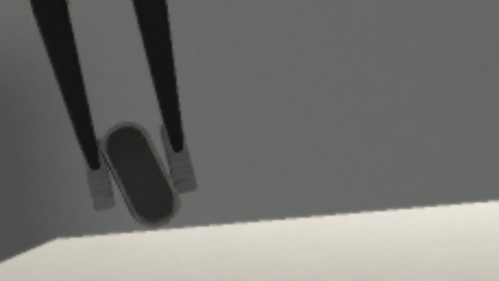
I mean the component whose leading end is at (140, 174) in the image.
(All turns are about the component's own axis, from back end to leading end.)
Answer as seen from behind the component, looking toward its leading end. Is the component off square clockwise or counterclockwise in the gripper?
Clockwise
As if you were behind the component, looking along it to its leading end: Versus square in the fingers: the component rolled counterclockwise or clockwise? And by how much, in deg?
Clockwise, 14°
